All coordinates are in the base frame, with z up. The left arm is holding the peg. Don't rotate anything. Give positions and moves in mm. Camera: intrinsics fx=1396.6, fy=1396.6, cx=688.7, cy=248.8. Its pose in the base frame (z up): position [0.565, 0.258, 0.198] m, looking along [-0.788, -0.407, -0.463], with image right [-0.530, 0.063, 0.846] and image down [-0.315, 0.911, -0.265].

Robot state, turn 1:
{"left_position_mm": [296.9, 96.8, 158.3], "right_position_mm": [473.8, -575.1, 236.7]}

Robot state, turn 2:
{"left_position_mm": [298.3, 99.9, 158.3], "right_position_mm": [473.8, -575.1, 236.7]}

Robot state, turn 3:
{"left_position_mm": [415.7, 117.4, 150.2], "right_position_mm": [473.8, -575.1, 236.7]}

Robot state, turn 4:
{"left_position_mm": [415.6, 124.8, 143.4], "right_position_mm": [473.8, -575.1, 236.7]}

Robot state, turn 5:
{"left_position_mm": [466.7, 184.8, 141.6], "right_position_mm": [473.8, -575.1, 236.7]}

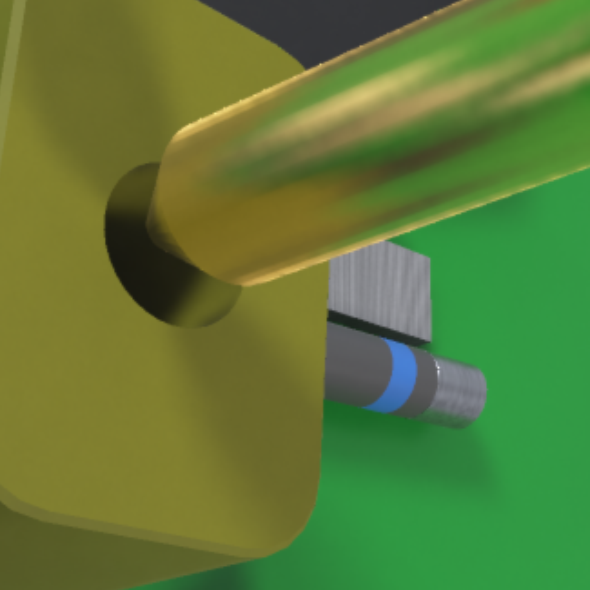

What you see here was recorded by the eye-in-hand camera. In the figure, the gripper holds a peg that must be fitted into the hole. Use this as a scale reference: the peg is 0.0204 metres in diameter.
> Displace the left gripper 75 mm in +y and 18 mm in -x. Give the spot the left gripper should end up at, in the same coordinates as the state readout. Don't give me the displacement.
[448.7, 259.8, 141.6]
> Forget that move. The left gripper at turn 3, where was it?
[415.7, 117.4, 150.2]
